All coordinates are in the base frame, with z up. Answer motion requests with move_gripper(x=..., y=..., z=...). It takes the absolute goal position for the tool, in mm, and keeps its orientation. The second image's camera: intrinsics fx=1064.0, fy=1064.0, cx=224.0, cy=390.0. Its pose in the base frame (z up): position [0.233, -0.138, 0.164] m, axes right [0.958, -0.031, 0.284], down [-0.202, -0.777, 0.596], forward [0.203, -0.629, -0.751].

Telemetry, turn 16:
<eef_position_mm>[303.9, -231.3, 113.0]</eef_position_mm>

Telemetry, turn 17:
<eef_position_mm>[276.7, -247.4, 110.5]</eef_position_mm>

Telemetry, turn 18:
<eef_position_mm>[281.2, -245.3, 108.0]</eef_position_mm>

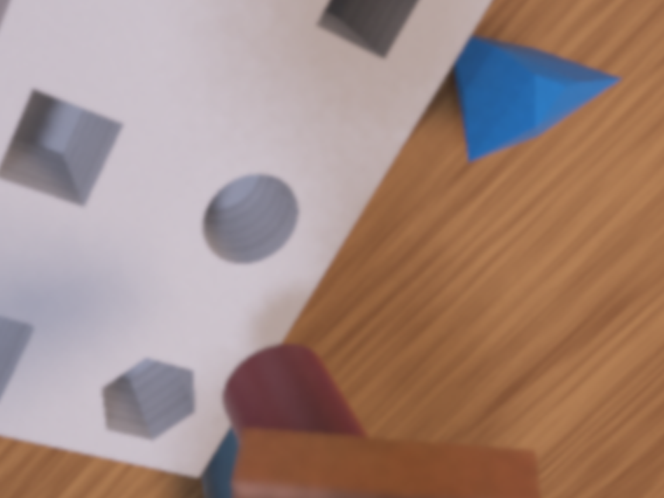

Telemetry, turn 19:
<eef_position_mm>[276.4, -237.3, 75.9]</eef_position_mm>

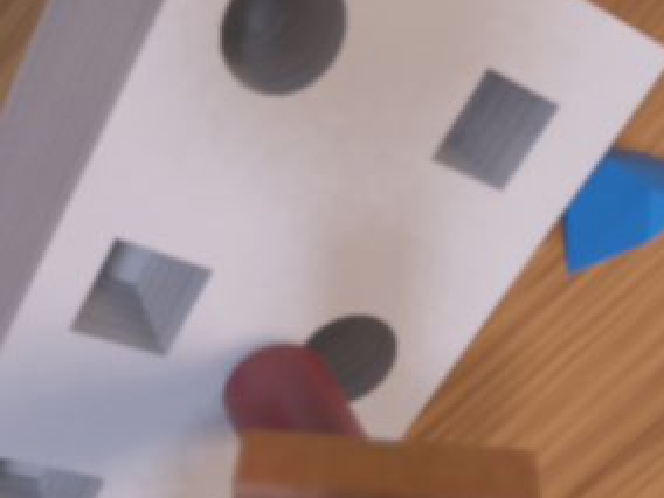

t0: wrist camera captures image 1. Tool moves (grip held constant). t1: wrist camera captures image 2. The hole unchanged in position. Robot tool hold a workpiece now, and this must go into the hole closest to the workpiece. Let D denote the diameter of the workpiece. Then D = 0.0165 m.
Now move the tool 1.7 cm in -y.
move_gripper(x=276.4, y=-254.3, z=75.9)
